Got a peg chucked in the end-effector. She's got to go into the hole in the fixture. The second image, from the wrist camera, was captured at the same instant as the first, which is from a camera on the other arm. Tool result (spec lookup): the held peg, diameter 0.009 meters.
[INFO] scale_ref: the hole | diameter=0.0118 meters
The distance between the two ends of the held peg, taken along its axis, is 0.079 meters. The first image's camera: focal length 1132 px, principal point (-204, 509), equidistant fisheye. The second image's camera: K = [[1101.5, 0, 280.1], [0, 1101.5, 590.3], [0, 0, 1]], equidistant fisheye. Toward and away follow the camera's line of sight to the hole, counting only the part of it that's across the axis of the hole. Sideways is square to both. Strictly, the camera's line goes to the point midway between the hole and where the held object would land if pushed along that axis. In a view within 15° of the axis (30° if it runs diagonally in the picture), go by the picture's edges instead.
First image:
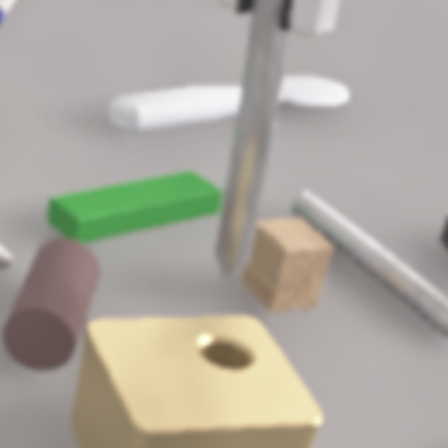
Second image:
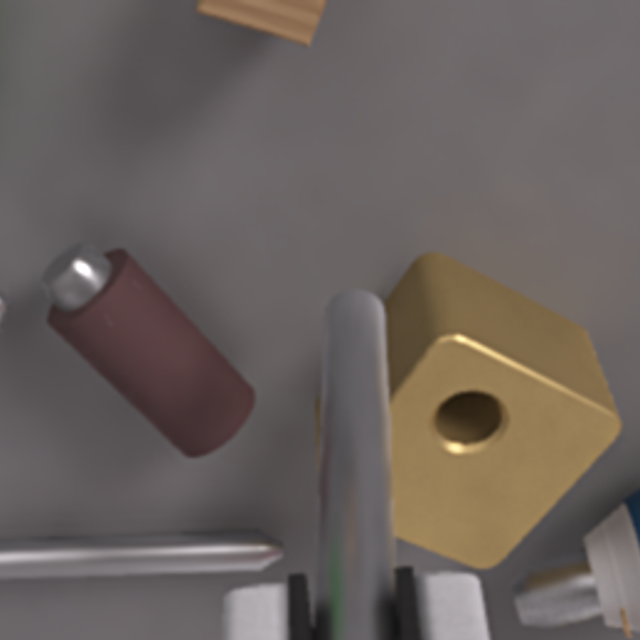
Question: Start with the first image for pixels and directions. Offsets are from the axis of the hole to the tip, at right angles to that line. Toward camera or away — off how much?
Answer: 32.9 mm away from the camera.
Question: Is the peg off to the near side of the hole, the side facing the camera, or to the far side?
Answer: far
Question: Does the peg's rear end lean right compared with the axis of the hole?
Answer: no
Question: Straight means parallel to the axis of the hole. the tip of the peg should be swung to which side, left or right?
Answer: left
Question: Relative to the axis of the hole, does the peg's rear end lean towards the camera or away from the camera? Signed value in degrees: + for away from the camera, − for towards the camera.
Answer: 3.1
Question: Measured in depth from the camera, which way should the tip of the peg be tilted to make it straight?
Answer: Away from the camera
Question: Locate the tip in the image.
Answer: (228, 274)
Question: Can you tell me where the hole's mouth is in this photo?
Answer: (226, 352)
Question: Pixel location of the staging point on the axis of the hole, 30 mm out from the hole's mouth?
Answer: (255, 234)
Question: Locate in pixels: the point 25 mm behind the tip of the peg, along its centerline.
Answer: (245, 181)
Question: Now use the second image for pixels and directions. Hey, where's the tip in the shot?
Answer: (354, 296)
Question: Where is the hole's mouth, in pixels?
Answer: (469, 422)
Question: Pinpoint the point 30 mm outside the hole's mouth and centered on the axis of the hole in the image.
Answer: (494, 547)
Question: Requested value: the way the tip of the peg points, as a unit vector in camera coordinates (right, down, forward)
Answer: [0.05, -0.72, 0.69]
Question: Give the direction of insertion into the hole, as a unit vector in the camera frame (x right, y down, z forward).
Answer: [-0.01, -0.74, 0.67]
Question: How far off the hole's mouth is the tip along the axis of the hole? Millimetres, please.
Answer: 1.1 mm
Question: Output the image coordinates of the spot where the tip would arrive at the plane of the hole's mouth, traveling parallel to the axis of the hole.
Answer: (353, 292)
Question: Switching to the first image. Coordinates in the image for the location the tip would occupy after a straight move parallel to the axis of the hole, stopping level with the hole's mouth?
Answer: (227, 278)
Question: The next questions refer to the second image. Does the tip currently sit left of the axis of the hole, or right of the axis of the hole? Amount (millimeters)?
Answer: 14.9 mm left
